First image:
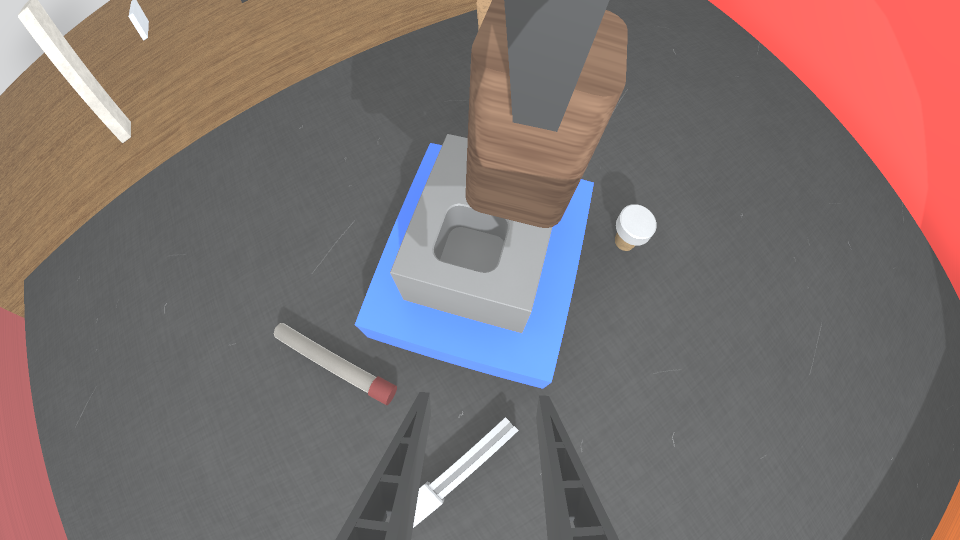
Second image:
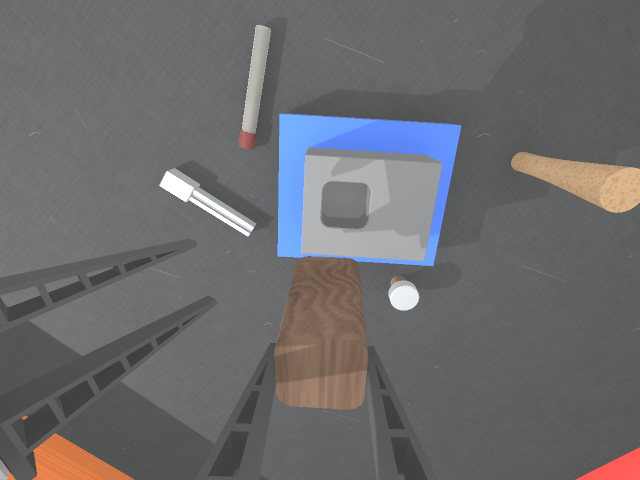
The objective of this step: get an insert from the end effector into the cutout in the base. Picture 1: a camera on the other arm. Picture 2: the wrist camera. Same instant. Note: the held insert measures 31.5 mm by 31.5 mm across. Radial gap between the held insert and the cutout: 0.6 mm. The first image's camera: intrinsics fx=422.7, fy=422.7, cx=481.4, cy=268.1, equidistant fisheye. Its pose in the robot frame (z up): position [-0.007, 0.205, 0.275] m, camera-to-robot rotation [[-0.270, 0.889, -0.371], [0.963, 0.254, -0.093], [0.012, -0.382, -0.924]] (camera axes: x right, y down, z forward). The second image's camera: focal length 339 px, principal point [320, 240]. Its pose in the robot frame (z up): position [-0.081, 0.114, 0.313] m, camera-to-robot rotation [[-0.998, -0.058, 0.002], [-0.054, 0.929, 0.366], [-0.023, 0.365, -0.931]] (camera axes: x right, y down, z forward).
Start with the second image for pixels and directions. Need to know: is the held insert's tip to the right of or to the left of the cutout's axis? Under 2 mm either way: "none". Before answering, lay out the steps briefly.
Tip at [327, 284], cutout at [345, 205]
Gap along the axis ≈ 75.1 mm
Pushed straight in, it lands at [327, 233]
Its miss has a component of 20.1 px to the left
Scale that way ≈ 1.43 px/mm
Offset = 20.1 / 1.43 = 14.1 mm
So: Left

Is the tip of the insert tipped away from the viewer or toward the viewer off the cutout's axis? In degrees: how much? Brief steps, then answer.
Tip at [327, 284]
50 mm back along its center line: [321, 356]
If it were straight, that would be at [326, 351]
The difference has a component of 5.0 px away from the viewer
At about 2.2 px/mm, that's 5.0 / 2.2 = 2.3 mm
Its tail end leans asin(2.3 / 50) = 3° that way, so its tip points toward the viewer
So: Toward, 3°

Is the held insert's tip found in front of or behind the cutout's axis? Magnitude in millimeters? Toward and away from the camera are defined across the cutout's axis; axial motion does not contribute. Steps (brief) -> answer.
The second image: tip at [327, 284], cutout at [345, 205]
The first image: tip at [520, 178], cutout at [471, 236]
Let g be the gap along the axis, d the offset away from the second image's camera, and s the offset to the right in the second image
s ≈ -14.0 mm
In the second image it looks 37.3 mm out along the axis: 0.28 g + 0.96 d + 0.1 s = 37.3
In the first image it looks 18.7 mm out along the axis: 0.45 g - 0.15 d + 0.88 s = 18.7
Solving: g = 75.1 mm, d = 18.4 mm
So: Behind, 18.4 mm

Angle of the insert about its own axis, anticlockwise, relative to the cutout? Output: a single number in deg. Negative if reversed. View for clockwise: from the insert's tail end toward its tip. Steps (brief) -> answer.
Across its tip, its midline runs from [296, 283] to [358, 286]
Matched to the cutout, that would run from [296, 282] to [358, 287]
So it's rolled about 2° anticlockwise
So: 2

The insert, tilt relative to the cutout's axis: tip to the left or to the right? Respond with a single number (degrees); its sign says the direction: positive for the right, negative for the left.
2
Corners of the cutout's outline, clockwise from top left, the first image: [450, 202], [511, 217], [494, 274], [429, 257]
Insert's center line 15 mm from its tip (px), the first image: [527, 151]
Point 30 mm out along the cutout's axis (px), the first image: [470, 205]
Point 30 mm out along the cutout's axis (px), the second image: [348, 219]
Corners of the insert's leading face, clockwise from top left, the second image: [295, 255], [360, 258], [356, 311], [296, 308]
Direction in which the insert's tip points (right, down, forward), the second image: [0.06, -0.41, 0.91]
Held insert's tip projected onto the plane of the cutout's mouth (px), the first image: [505, 267]
